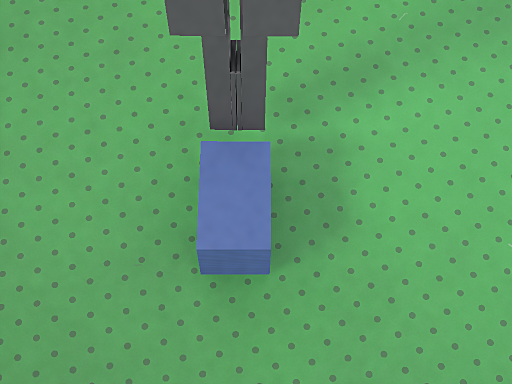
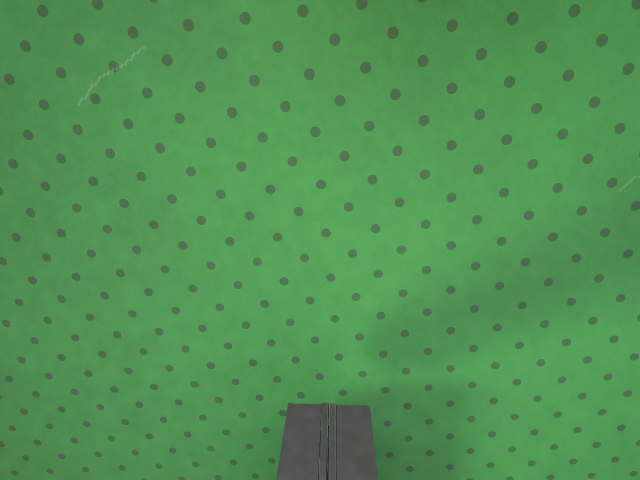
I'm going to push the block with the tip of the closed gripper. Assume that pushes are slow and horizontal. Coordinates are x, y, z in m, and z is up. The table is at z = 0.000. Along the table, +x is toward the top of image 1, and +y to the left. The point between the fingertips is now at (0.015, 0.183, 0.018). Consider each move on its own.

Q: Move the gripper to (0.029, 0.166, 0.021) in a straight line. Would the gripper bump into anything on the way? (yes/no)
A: no

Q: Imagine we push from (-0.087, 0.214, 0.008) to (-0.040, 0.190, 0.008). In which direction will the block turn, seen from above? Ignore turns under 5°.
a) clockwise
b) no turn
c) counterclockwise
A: b

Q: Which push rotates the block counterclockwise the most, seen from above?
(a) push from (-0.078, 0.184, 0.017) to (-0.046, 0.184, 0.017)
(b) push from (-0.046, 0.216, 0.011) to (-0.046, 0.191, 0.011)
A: (b)
